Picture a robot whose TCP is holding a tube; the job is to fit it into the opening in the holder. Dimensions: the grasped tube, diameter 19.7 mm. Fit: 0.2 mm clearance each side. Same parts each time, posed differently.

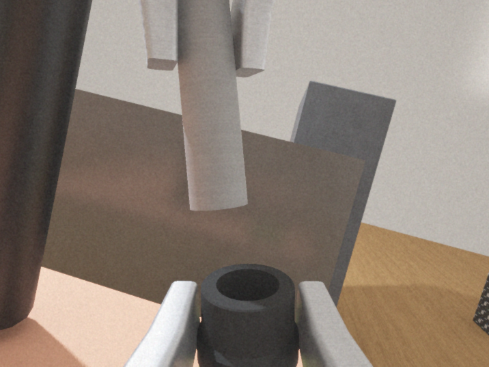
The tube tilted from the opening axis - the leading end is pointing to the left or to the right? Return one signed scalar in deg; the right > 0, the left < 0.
+5

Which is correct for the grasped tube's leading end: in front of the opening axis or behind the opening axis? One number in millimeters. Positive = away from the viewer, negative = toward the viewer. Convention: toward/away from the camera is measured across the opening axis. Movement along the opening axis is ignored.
+10.3

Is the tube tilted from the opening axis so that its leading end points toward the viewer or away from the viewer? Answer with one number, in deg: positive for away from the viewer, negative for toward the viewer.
-7
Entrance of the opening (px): (247,283)
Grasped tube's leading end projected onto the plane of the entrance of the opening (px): (219,269)

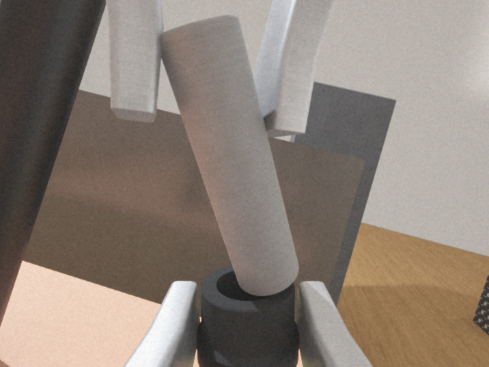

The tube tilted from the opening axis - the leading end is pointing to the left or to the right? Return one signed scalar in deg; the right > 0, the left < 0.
+14

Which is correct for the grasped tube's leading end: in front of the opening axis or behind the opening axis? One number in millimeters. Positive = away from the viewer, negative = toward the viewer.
-0.3

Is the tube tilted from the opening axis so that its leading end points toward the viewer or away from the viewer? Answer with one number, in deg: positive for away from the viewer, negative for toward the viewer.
+16
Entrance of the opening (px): (247,283)
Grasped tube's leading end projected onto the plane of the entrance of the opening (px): (267,284)

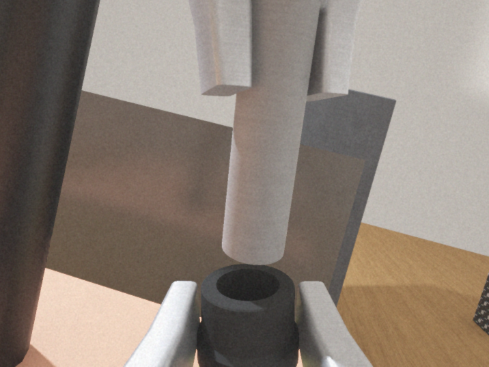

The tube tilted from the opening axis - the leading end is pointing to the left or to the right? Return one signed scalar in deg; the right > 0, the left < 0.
-6

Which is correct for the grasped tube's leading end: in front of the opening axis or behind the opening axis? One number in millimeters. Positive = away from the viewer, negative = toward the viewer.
+0.9

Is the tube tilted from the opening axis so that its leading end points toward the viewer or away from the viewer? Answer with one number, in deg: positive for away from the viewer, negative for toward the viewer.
+7
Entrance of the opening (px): (247,283)
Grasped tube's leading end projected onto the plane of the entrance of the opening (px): (252,281)

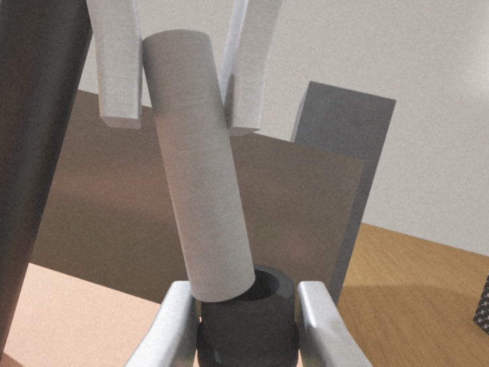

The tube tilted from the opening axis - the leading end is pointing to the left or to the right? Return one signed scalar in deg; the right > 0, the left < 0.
+10

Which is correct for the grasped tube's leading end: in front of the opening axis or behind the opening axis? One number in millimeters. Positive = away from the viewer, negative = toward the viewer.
-3.0

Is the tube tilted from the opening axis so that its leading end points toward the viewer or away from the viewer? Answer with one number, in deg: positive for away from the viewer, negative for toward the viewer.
+1
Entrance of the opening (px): (247,283)
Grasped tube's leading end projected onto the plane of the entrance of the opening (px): (223,288)

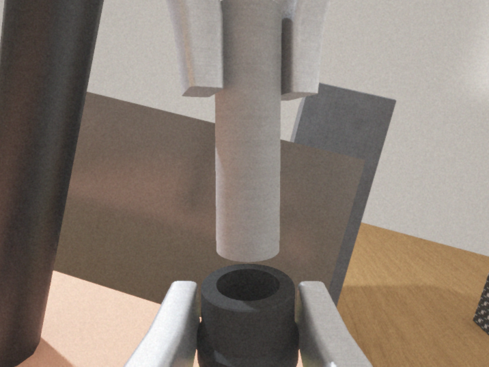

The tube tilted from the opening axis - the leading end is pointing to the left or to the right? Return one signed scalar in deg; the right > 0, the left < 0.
0

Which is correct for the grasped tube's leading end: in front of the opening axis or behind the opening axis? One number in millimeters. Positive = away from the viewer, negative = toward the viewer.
0.0

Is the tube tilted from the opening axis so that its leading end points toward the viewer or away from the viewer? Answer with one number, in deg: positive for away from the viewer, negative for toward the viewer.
0
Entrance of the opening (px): (247,283)
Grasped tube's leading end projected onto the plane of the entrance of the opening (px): (247,283)

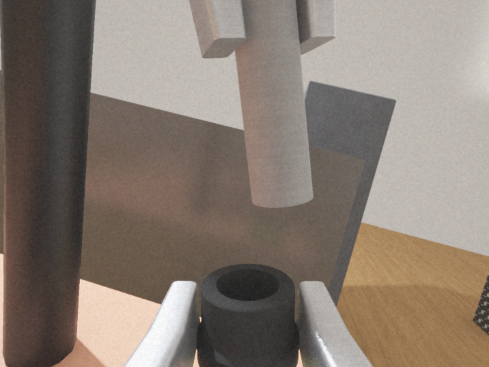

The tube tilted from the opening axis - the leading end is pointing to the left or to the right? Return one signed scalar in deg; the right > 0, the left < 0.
+6

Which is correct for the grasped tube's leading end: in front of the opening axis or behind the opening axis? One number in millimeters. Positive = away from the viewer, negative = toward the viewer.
+5.5

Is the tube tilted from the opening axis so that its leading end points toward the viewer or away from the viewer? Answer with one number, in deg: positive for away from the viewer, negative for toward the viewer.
+2
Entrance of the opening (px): (247,283)
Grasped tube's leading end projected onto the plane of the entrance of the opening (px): (281,276)

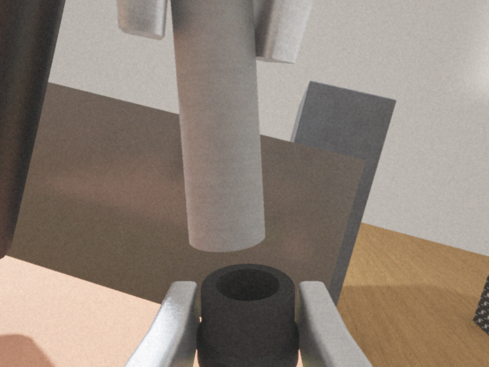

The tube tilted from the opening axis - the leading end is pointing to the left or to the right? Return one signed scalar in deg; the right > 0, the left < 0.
+3

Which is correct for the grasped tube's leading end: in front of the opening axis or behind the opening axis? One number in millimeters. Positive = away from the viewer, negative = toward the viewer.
-14.5

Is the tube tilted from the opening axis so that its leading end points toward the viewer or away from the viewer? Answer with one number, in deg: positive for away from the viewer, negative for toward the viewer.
0
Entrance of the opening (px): (247,283)
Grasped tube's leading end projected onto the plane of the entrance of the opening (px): (228,310)

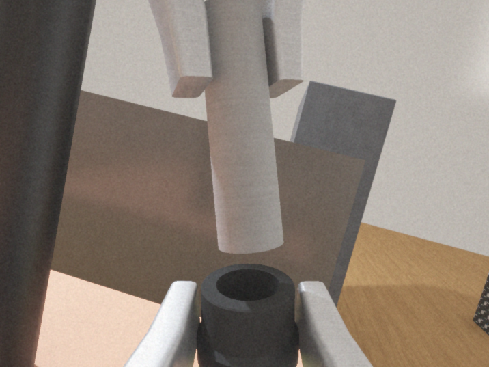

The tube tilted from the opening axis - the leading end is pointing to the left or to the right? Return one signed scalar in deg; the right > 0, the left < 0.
+5

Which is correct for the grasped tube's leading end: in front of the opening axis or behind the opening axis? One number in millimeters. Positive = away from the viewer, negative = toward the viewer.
-3.2

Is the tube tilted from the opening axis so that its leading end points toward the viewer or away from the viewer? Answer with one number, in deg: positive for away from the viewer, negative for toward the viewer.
-7
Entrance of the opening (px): (247,283)
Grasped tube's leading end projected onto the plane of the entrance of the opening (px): (251,288)
